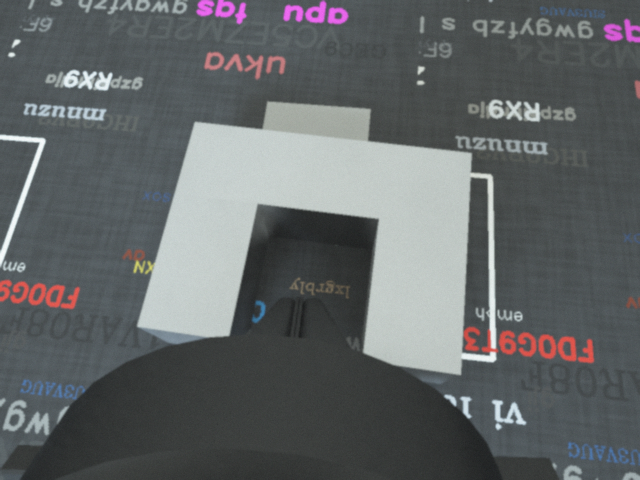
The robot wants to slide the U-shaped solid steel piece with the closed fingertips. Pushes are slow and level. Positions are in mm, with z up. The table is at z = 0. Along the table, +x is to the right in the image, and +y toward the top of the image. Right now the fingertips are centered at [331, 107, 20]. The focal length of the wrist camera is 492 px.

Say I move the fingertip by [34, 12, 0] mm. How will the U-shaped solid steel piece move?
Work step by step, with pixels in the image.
The push goes from [300, 309] to [423, 267].
In the image, it goes mostly right.
The center of mass is at [317, 237]. Projected to the push's height, it's at [316, 228].
The push's line passes below the center of mass.
Pushing right, below the center of mass, turns it counterclockwise.
Answer: It slides, and turns counterclockwise by about 25° (seen from above).
